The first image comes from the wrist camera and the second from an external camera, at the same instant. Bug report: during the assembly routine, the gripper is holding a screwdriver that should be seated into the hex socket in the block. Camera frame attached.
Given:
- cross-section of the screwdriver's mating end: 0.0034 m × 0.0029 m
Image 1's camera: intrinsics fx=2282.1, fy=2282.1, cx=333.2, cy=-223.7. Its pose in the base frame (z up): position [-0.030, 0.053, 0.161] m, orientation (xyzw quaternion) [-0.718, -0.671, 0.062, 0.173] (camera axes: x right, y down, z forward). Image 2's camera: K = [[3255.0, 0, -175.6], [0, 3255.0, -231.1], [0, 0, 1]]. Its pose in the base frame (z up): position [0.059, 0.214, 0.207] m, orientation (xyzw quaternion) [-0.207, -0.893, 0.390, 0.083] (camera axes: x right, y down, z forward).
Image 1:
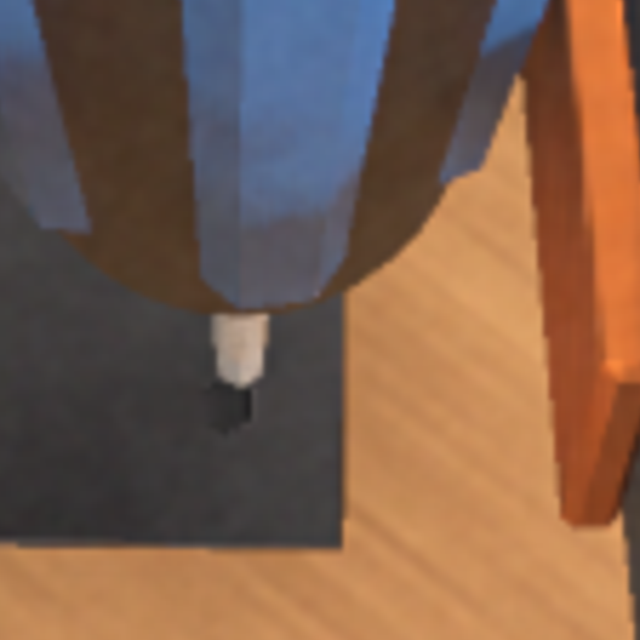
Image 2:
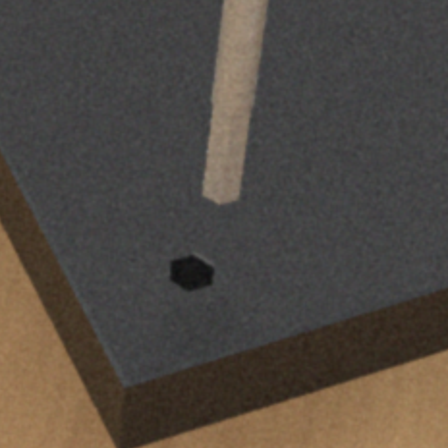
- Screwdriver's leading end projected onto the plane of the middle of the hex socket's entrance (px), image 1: [226, 375]
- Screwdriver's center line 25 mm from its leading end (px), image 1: [240, 290]
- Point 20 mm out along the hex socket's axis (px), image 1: [258, 381]
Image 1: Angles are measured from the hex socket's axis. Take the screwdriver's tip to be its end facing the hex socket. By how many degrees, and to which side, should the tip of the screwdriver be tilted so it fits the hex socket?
6° to the left
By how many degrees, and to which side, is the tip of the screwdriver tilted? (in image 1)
6° to the right
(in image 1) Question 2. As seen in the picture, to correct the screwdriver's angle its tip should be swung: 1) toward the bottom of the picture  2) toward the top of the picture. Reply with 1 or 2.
2
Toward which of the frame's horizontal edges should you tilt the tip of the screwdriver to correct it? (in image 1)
Toward the top edge
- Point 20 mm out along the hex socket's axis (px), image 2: [207, 115]
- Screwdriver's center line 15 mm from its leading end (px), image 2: [238, 54]
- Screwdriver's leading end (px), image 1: [239, 363]
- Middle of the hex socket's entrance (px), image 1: [228, 404]
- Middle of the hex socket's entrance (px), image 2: [191, 271]
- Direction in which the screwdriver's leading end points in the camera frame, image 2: [-0.02, 0.81, 0.58]
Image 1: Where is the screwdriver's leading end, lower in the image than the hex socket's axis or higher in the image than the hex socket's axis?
Higher
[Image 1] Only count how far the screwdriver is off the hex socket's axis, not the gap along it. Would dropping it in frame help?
Yes
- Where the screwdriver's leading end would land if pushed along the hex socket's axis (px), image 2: [213, 263]
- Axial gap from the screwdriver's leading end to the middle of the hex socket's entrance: 9.4 mm
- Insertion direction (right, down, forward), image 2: [0.01, 0.73, 0.68]
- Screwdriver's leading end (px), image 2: [220, 192]
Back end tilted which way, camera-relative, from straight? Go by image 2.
Away from the camera.
